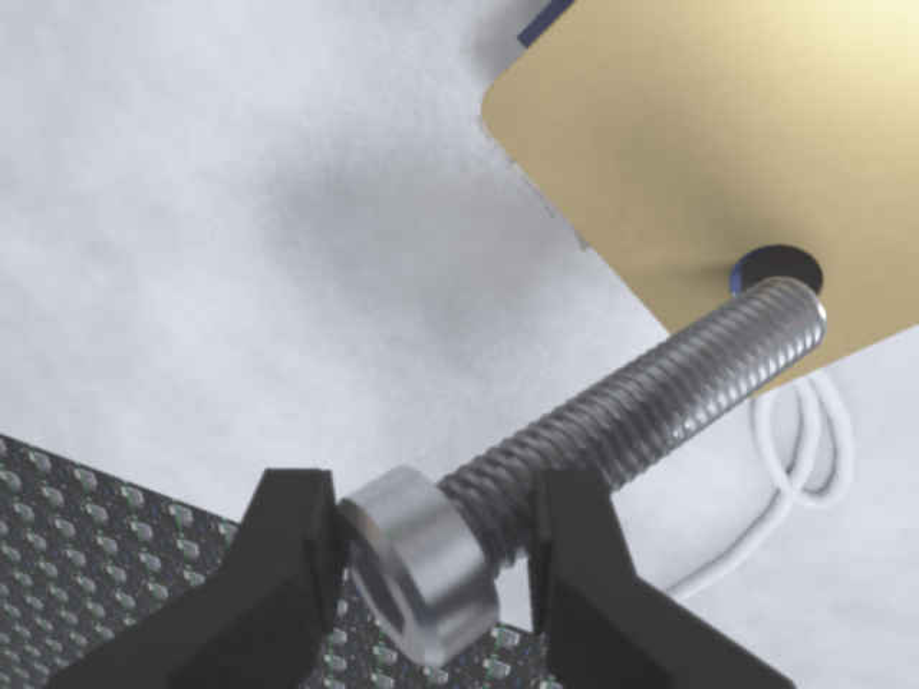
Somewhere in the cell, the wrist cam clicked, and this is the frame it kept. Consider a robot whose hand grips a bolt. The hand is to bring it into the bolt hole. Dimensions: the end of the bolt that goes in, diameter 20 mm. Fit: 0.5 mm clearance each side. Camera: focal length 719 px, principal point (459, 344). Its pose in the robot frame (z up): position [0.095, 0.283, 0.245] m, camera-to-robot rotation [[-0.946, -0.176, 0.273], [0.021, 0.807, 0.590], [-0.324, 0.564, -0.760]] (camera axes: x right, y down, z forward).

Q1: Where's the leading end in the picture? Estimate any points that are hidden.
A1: (788, 313)

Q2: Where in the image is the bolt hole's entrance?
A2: (775, 283)

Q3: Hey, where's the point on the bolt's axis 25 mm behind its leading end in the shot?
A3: (720, 359)

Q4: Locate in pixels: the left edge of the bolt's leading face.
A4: (754, 306)

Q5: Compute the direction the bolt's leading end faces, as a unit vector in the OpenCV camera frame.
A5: [0.79, -0.41, 0.45]

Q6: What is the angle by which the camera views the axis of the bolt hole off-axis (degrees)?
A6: 30 degrees

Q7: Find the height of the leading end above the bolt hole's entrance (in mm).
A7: 8 mm

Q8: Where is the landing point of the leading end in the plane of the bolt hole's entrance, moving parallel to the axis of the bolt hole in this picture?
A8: (787, 295)

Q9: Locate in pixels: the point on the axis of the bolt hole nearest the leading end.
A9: (775, 301)

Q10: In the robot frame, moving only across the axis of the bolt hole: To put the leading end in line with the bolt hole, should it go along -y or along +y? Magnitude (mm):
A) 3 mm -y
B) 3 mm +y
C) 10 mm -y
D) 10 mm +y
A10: A

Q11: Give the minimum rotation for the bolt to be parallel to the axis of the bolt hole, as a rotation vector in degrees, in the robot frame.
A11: [3, -34, 0]

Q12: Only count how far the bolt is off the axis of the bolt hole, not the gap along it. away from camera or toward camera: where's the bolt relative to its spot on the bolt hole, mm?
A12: away from camera, 4 mm

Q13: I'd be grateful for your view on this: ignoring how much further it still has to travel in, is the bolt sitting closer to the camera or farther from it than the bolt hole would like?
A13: farther

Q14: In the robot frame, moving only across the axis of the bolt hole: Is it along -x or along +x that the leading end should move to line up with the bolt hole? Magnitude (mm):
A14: +x, 4 mm

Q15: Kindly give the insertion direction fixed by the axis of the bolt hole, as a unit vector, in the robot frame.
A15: [0.00, 0.00, -1.00]

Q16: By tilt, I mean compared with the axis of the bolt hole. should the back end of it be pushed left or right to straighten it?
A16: right

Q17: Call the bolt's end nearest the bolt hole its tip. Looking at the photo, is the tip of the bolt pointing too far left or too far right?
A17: It's pointing too far right.
